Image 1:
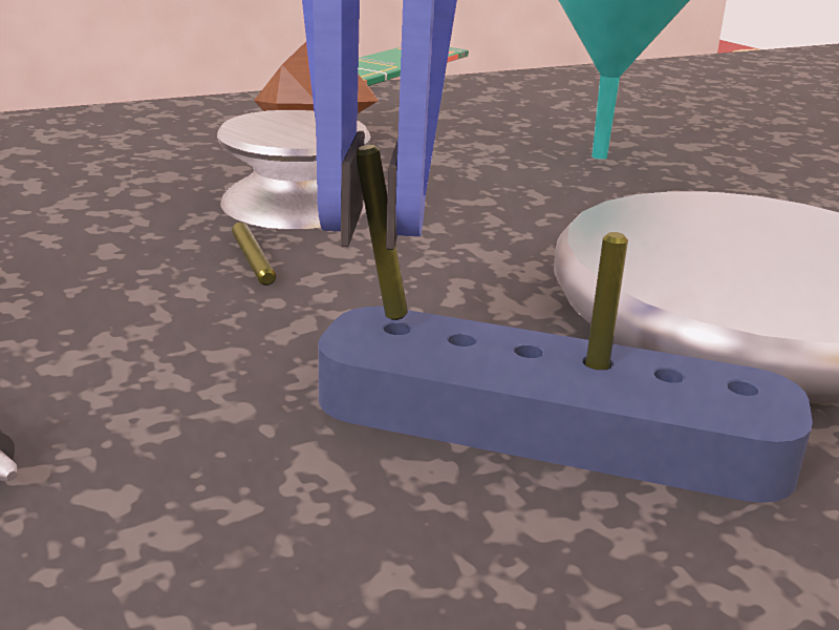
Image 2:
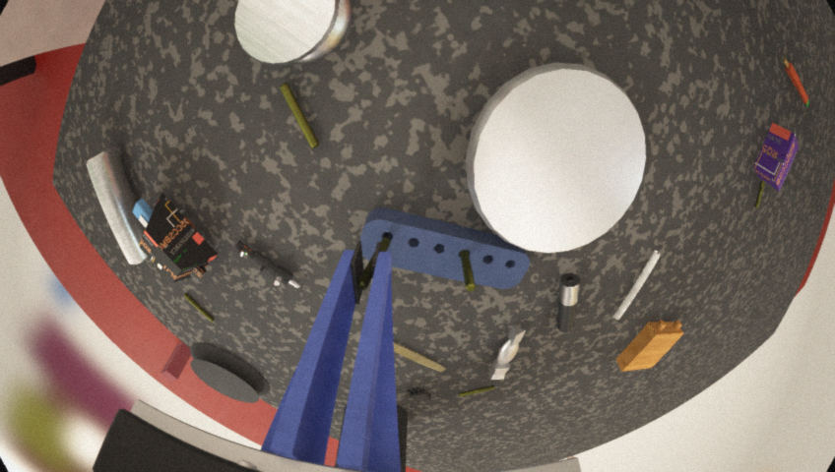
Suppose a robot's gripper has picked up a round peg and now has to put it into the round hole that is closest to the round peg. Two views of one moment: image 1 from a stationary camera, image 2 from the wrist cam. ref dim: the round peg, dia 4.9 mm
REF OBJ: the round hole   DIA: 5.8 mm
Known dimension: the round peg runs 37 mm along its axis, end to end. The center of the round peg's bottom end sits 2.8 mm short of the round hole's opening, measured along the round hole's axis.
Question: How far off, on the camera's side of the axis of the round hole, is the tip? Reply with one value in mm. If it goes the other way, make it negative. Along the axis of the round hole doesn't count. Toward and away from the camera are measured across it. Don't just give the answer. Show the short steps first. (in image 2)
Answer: Image 2: tip at (386,240), round hole at (387,236)
Image 1: tip at (397,317), round hole at (397,328)
Let g be the gap along the axis, d the offset away from image 2's camera, and s the offset to the right in image 2
s ≈ 0.0 mm
In image 2 it looks 1.9 mm out along the axis: 0.55 g + 0.83 d = 1.9
In image 1 it looks 2.3 mm out along the axis: 0.89 g - 0.44 d - 0.11 s = 2.3
Solving: g = 2.8 mm, d = 0.4 mm
Answer: -0.4

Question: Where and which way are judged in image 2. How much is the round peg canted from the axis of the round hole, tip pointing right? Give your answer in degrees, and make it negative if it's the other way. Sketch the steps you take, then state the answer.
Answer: Tip at (386,240)
30 mm back along its center line: (366,277)
If it were straight, that would be at (379,279)
The difference has a component of 13.4 px left
At about 2.31 px/mm, that's 13.4 / 2.31 = 5.8 mm
Its back end leans asin(5.8 / 30) = 11° that way, so its tip points right
Answer: 11
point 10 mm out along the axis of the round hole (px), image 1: (399,285)
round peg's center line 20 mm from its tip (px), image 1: (381,228)
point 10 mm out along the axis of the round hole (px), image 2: (385,247)
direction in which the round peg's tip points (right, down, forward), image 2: [0.21, -0.52, 0.83]
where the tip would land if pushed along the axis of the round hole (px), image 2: (387,237)
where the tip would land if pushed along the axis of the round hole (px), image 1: (396,329)
